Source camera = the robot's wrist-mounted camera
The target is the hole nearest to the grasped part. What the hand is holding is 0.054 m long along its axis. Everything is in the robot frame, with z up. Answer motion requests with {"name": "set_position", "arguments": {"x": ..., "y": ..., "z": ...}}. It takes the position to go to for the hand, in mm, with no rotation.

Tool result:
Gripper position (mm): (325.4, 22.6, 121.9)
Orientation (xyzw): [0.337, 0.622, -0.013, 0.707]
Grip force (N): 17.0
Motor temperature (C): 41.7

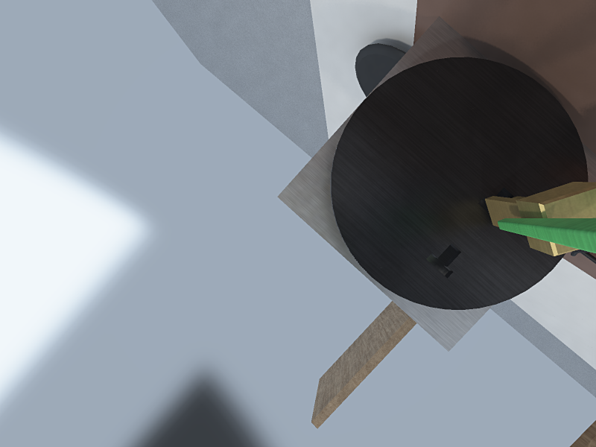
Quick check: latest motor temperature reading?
41.7 C
